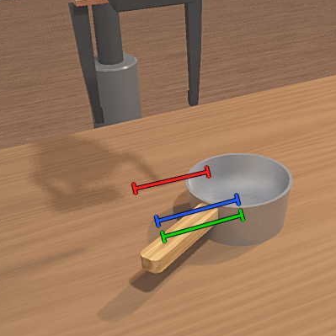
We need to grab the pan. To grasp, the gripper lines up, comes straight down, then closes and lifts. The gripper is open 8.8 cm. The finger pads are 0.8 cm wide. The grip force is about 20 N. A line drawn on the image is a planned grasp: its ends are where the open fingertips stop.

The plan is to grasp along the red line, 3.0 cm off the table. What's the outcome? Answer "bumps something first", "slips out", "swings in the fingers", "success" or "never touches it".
never touches it
